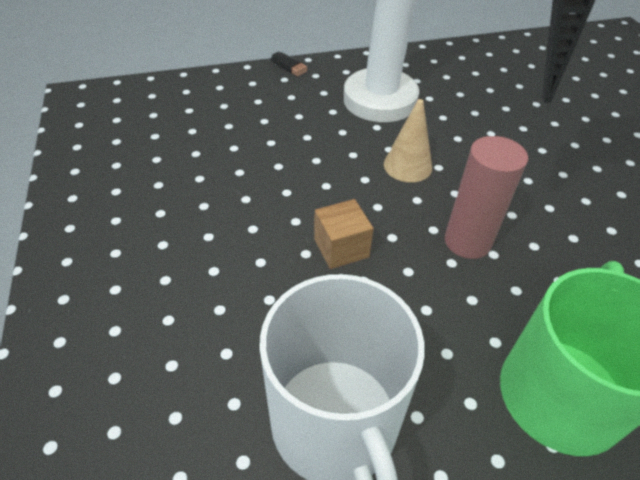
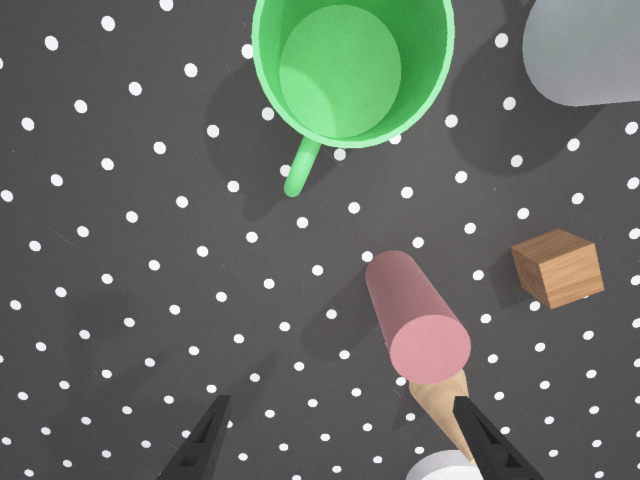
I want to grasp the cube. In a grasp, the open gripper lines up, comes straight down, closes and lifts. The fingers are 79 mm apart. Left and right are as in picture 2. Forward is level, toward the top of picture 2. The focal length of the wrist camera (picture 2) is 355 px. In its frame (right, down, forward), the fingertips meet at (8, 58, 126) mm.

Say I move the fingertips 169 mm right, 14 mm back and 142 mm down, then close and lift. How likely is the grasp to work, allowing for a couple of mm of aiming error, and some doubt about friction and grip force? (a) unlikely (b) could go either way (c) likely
c

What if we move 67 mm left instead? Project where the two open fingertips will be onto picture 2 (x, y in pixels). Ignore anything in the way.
(39, 404) and (264, 404)

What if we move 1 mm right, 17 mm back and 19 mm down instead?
(246, 404) and (434, 404)

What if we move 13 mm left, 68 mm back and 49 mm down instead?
(237, 439) and (382, 439)

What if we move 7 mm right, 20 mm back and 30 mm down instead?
(266, 391) and (440, 392)

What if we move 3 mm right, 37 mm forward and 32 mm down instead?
(249, 271) and (442, 272)

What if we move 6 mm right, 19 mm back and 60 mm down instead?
(271, 349) and (419, 350)
